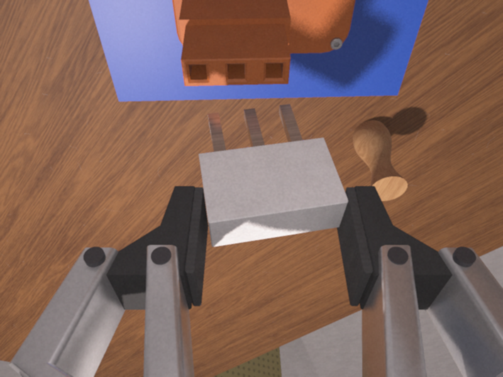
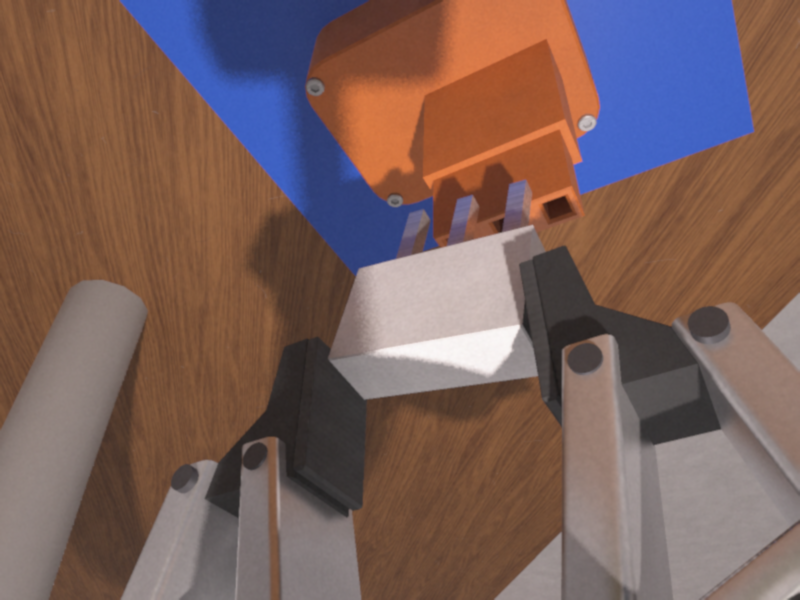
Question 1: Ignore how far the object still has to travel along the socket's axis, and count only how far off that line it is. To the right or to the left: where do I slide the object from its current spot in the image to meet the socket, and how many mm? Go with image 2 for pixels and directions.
To the right, 8.2 mm
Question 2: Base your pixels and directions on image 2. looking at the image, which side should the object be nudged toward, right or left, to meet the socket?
right
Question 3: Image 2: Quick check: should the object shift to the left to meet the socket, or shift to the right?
It should shift to the right.
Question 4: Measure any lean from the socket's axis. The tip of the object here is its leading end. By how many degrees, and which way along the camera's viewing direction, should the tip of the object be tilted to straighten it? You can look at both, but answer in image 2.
2° toward the camera
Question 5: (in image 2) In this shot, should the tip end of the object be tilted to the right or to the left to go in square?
It should be tilted to the left.
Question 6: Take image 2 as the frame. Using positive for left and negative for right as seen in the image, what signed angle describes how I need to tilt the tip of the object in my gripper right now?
9°
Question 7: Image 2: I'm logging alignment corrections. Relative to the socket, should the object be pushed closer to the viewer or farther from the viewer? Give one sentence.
It should be pushed farther from the viewer.
